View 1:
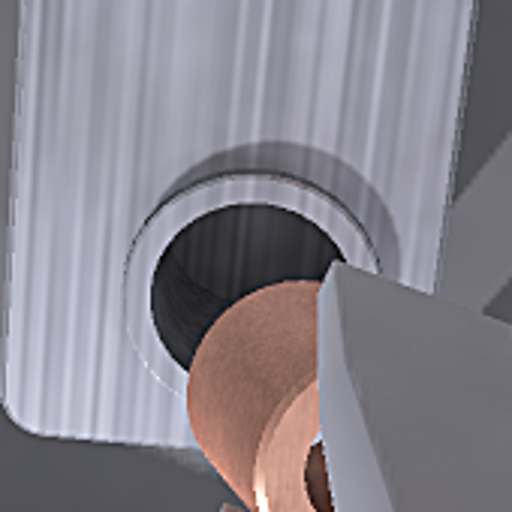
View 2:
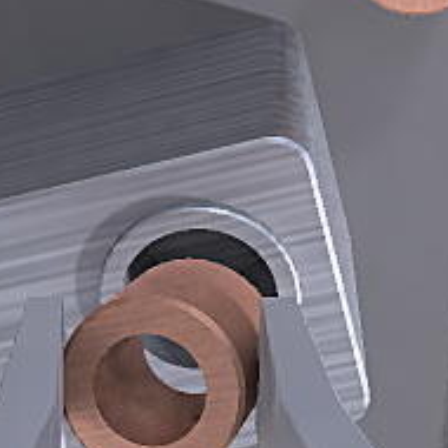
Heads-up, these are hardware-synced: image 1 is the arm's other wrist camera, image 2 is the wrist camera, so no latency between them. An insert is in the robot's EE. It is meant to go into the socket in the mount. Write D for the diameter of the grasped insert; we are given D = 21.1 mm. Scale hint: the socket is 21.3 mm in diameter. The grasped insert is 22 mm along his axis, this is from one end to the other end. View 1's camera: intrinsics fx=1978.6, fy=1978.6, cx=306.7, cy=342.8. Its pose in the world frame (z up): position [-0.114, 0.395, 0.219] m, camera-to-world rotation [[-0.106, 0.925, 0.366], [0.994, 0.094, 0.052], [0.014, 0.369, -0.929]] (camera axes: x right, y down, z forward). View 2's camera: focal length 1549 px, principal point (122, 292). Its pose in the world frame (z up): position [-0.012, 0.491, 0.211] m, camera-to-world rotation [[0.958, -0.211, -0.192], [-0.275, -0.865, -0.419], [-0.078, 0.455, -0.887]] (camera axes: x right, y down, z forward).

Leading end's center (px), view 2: (192, 343)
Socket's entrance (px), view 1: (252, 300)
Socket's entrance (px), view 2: (198, 300)

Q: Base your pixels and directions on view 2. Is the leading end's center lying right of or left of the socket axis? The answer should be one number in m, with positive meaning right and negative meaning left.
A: -0.0004
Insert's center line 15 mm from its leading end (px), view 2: (164, 373)
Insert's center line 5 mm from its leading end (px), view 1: (310, 404)
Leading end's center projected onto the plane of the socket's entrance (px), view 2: (198, 271)
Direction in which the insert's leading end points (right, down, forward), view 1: [-0.32, -0.28, 0.91]

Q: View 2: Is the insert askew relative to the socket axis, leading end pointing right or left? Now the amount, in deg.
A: 11° right

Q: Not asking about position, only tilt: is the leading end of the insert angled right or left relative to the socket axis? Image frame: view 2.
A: Right
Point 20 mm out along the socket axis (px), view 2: (193, 375)
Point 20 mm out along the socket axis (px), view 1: (249, 374)

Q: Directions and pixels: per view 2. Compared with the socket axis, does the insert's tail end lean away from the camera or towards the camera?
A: Towards
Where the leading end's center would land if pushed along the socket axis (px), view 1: (292, 313)

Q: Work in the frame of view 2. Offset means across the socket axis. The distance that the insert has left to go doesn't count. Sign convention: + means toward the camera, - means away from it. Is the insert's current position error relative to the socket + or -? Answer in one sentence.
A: The error is +.

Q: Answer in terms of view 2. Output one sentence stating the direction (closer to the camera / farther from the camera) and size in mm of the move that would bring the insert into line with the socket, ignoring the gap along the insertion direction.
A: Move it 4.4 mm farther from the camera.
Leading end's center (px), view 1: (293, 387)
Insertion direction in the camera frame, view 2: [0.08, -0.45, 0.89]

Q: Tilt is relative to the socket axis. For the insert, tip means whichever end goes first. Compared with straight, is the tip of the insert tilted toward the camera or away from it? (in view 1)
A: The tip is tilted 5° away from the camera.

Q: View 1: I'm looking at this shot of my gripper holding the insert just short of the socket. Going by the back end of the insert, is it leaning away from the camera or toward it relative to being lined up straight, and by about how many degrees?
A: Toward the camera, 5°
